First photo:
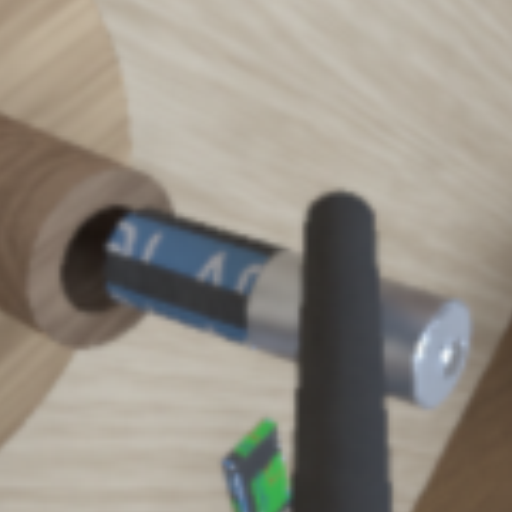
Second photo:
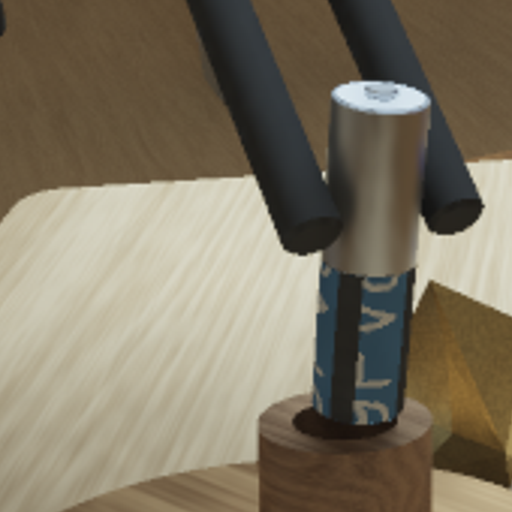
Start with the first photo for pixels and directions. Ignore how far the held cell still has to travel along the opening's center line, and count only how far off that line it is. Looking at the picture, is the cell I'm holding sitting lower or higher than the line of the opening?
higher

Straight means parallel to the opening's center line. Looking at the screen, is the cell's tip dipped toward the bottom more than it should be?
Yes

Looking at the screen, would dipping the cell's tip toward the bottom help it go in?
No

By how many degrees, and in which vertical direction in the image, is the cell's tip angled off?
5.9° down

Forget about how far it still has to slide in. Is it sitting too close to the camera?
No

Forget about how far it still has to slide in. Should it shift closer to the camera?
Yes

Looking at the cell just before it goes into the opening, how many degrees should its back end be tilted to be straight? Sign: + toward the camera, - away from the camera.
+5.5°

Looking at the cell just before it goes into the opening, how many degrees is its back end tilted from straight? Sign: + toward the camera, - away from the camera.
-5.5°

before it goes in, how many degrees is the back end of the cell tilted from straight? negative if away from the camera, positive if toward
-5.5°
